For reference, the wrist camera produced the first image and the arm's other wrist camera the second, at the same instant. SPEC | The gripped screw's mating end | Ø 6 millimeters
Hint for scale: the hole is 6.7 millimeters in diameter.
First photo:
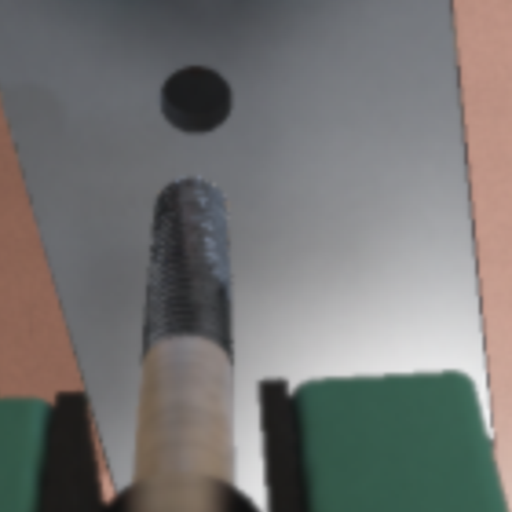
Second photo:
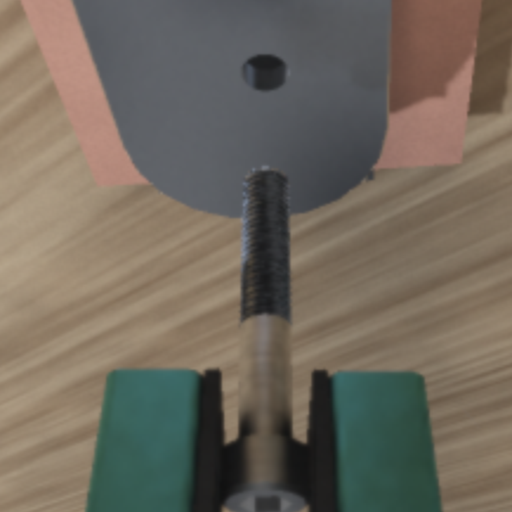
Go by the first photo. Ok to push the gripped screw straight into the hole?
Yes. It's lined up and straight, so push it straight in.

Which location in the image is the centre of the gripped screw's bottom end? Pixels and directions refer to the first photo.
(191, 209)

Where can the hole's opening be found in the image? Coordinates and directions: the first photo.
(196, 100)

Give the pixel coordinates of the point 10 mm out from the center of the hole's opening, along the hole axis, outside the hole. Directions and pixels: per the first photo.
(195, 148)

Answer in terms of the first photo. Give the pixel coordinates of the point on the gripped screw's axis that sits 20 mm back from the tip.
(187, 356)

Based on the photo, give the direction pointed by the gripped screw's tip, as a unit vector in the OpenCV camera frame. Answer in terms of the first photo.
[0.02, -0.51, 0.86]

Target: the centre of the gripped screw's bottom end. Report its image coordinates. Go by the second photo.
(266, 181)

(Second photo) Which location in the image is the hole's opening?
(265, 72)

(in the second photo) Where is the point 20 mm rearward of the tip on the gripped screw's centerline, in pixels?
(265, 314)

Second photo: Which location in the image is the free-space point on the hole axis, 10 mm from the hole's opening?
(264, 123)

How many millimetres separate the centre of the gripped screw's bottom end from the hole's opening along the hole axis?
20.5 mm

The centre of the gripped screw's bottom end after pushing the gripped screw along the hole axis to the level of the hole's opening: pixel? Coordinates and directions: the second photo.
(266, 72)

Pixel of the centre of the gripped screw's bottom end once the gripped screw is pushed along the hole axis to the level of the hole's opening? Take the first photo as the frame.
(193, 102)

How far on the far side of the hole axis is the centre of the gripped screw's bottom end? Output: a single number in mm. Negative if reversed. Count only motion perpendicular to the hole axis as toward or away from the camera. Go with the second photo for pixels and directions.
-0.2

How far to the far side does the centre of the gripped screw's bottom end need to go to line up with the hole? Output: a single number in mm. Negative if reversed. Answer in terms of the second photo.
+0.2
